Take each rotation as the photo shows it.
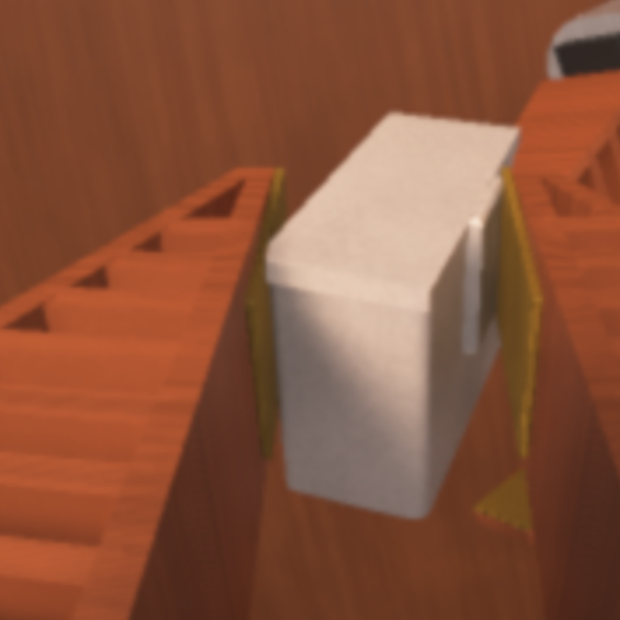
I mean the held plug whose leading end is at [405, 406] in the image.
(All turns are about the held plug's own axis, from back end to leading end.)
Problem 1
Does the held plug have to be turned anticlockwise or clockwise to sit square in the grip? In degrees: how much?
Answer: anticlockwise, 18.8°
